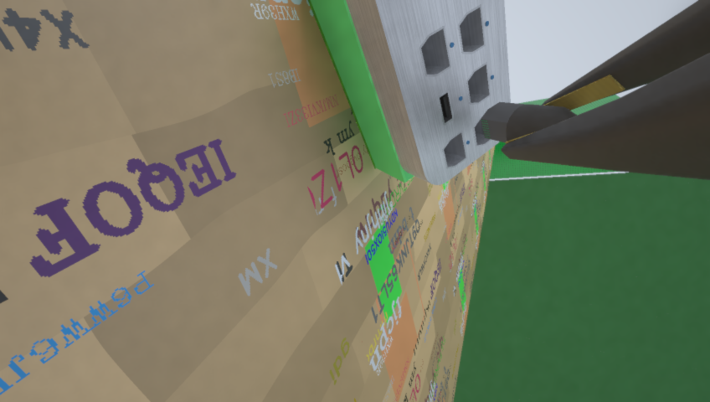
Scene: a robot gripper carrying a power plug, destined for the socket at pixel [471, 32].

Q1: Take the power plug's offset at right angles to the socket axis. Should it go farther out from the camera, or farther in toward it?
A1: Farther in toward the camera, 13.3 mm.

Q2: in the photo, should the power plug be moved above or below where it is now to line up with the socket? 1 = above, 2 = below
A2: 1

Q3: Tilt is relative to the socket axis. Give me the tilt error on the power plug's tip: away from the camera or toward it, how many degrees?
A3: Away from the camera, 7°

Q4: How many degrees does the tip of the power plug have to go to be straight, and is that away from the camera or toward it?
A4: 7°, toward the camera

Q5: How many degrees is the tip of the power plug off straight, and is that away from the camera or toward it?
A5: 7°, away from the camera

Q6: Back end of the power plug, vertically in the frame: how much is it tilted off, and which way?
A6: 2°, up

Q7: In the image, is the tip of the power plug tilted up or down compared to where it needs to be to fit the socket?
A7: down
